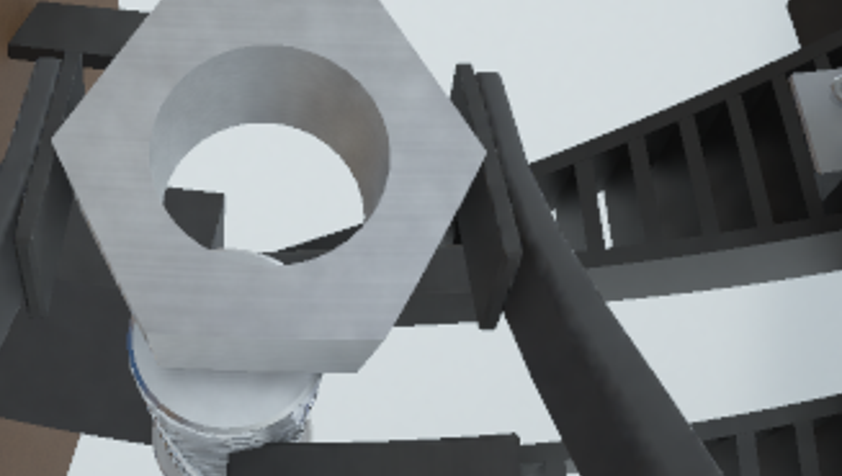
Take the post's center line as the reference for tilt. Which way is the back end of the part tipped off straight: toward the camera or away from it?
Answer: The back end is tipped toward the camera.

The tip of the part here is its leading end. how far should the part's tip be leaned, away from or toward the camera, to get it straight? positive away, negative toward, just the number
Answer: -5°

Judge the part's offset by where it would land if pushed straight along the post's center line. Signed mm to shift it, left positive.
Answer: 4 mm

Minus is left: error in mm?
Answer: 4 mm

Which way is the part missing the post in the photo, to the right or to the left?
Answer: It's missing it to the right.

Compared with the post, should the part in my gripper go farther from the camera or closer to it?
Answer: It should go closer to the camera.

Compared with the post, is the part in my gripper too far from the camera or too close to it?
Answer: It's too far from the camera.
